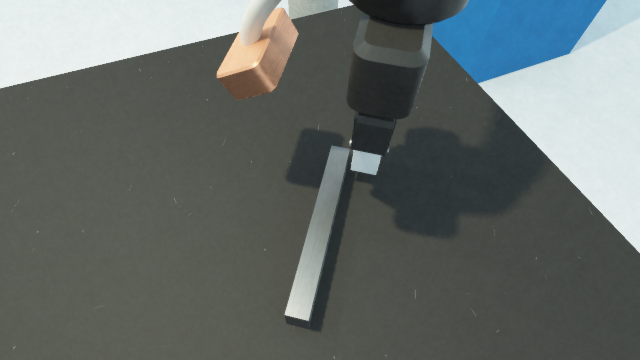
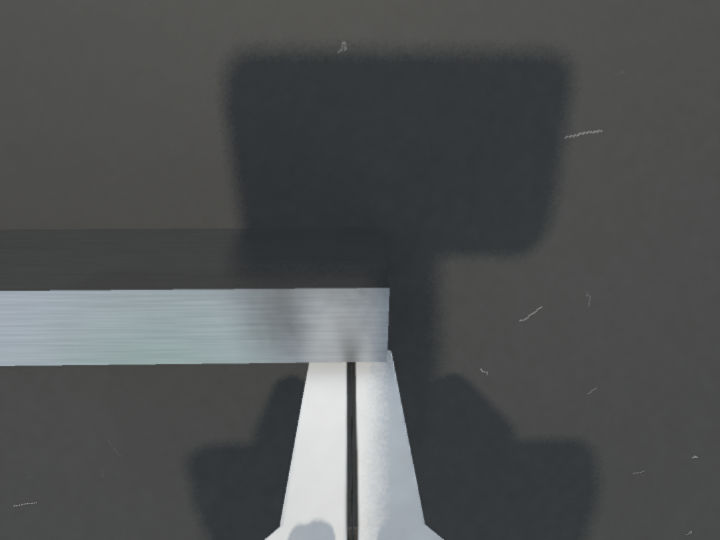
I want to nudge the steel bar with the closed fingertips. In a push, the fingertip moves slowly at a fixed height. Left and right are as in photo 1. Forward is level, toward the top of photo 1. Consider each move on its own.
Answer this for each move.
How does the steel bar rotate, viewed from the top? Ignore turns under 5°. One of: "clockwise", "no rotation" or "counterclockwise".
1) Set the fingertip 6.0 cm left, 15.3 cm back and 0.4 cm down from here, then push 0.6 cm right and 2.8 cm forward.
no rotation
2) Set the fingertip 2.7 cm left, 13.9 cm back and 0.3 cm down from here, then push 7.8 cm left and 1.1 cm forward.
clockwise
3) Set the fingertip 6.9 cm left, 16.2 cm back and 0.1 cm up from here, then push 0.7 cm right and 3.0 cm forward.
no rotation
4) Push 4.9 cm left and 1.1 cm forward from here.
counterclockwise
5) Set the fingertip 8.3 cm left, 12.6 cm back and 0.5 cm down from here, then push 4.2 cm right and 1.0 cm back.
counterclockwise
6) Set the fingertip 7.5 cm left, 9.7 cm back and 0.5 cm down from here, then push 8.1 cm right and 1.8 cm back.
counterclockwise
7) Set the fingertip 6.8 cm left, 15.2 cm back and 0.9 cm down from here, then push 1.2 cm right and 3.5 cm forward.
no rotation
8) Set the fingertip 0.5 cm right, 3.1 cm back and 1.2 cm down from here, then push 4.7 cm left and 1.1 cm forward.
counterclockwise
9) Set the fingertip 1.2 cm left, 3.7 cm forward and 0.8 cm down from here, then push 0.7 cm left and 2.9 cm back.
no rotation
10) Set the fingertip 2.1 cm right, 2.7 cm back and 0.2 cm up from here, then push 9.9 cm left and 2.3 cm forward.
counterclockwise
